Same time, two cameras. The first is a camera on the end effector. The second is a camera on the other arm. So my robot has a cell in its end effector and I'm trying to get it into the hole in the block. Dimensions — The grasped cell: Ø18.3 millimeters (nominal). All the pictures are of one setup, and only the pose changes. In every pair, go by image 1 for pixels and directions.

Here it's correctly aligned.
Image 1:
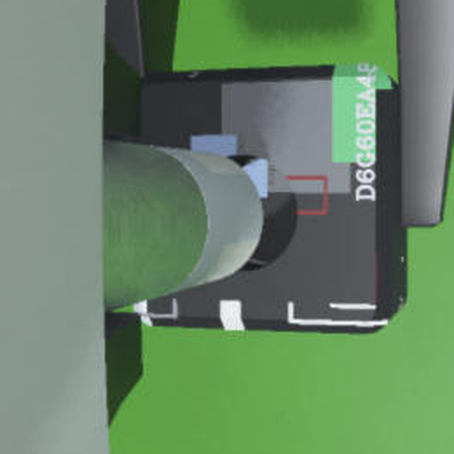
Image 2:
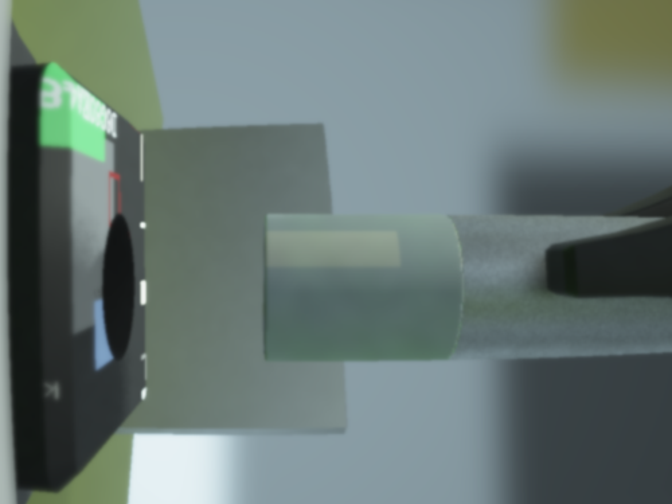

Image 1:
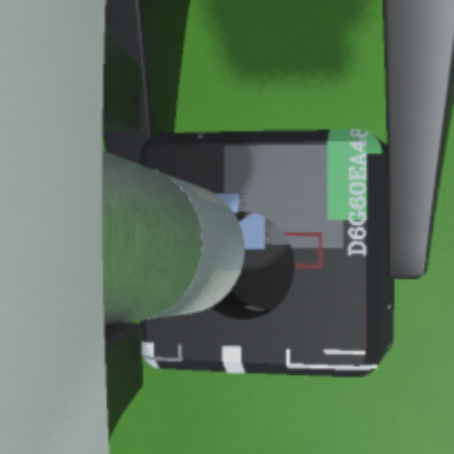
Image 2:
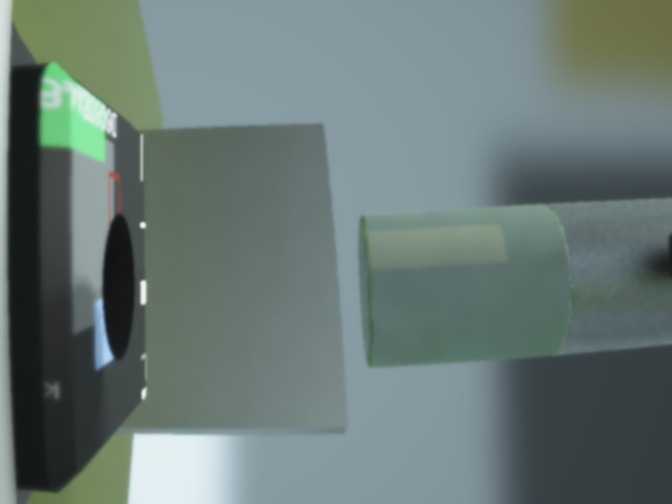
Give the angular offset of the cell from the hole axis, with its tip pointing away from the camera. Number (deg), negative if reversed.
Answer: 4
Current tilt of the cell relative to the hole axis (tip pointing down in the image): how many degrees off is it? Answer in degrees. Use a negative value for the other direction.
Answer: 3
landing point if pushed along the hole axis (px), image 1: (241, 243)
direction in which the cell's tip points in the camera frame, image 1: [0.11, 0.04, 0.99]

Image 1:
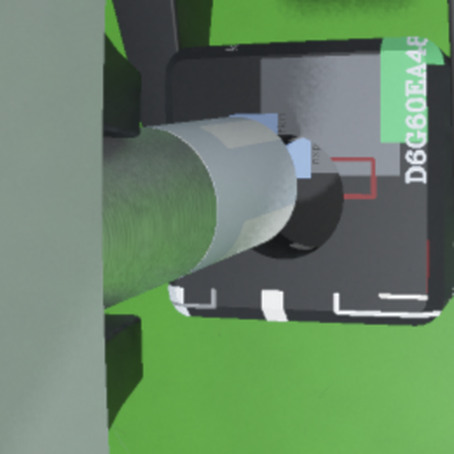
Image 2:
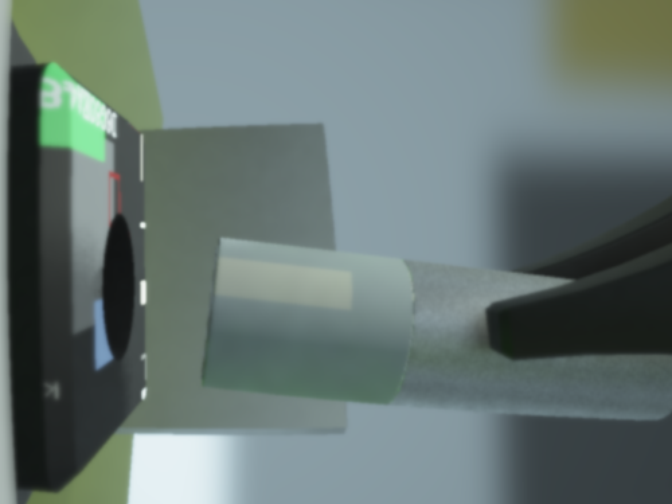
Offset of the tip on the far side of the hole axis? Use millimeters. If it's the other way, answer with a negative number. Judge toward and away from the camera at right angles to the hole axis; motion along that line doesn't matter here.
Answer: 2.5
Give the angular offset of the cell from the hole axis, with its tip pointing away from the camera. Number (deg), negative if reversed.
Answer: -7
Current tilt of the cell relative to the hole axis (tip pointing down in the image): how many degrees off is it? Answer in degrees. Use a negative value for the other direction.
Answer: -4
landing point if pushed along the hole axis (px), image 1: (264, 179)
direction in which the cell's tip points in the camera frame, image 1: [0.35, -0.18, 0.92]

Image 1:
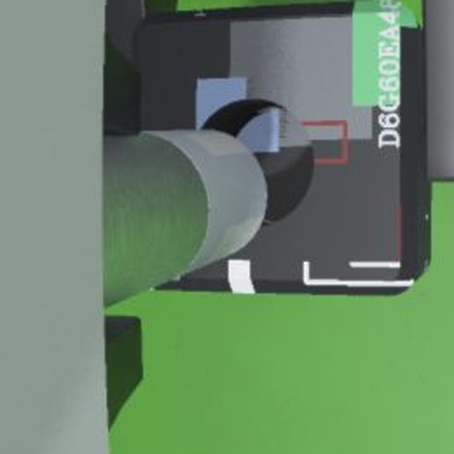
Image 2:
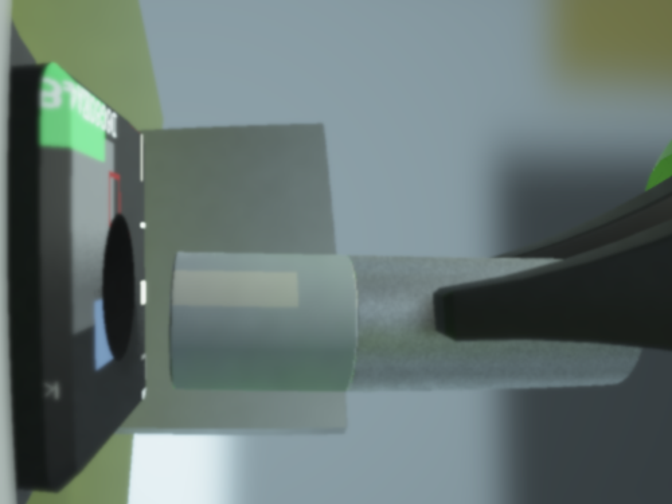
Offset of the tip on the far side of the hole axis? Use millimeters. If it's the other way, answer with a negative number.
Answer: 4.6
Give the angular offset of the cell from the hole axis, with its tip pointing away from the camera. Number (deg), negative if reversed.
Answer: -1
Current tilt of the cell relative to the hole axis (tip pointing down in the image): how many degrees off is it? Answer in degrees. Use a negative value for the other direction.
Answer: -4
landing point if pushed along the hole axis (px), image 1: (220, 194)
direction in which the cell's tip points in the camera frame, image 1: [0.21, -0.13, 0.97]
